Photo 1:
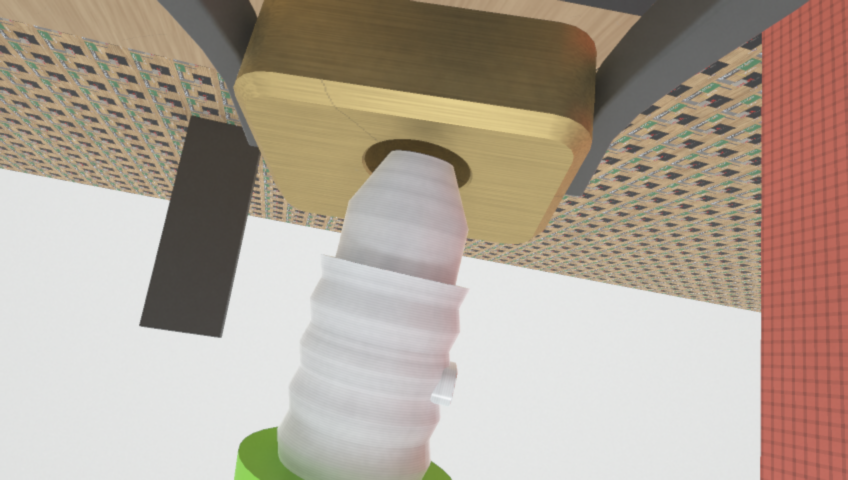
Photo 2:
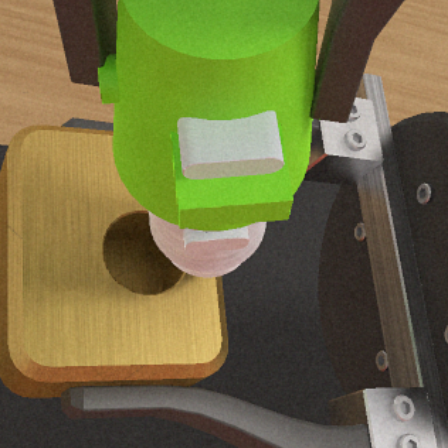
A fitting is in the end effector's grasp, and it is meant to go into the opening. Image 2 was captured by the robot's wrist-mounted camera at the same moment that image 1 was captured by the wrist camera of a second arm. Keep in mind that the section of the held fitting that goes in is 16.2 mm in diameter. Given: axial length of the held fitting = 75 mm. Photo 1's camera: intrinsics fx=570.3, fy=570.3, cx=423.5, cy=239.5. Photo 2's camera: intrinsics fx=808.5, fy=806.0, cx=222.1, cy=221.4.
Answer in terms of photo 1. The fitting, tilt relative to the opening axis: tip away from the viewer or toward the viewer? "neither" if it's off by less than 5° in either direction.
toward
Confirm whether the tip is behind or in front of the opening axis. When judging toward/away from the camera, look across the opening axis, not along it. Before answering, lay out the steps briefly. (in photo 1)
Photo 1: tip at [421, 160], opening at [416, 170]
Photo 2: tip at [206, 252], opening at [146, 252]
Let g be the gap along the axis, d the offset away from photo 1's camera, and s the offset to the right in photo 1
s ≈ 0.4 mm
In photo 1 it looks -1.4 mm out along the axis: 0.88 g + 0.48 d = -1.4
In photo 2 it looks 8.6 mm across the axis (right is positive): -0.8 d + 0.61 s = 8.6
Solving: g = 4.1 mm, d = -10.4 mm
=> in front
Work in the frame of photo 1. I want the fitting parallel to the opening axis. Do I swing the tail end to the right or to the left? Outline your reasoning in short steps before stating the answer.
Tip at [421, 160]
30 mm back along its center line: [369, 382]
If it were straight, that would be at [380, 387]
The difference has a component of 11.9 px to the left
At about 8.2 px/mm, that's 11.9 / 8.2 = 1.5 mm
Its tail end leans asin(1.5 / 30) = 3° that way, so its tip points to the right
=> right
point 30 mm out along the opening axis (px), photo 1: [380, 365]
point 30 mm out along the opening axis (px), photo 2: [200, 189]
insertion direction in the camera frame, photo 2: [-0.36, 0.37, 0.86]
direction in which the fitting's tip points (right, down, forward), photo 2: [-0.04, 0.43, 0.90]
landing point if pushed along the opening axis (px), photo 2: [198, 259]
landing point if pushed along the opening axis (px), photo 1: [426, 133]
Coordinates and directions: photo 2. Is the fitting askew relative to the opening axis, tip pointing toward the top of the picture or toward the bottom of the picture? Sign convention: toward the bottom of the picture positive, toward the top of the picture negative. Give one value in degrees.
2
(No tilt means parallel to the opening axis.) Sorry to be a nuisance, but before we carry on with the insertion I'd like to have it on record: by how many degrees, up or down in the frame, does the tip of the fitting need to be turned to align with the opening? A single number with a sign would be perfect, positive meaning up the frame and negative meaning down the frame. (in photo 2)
+2°
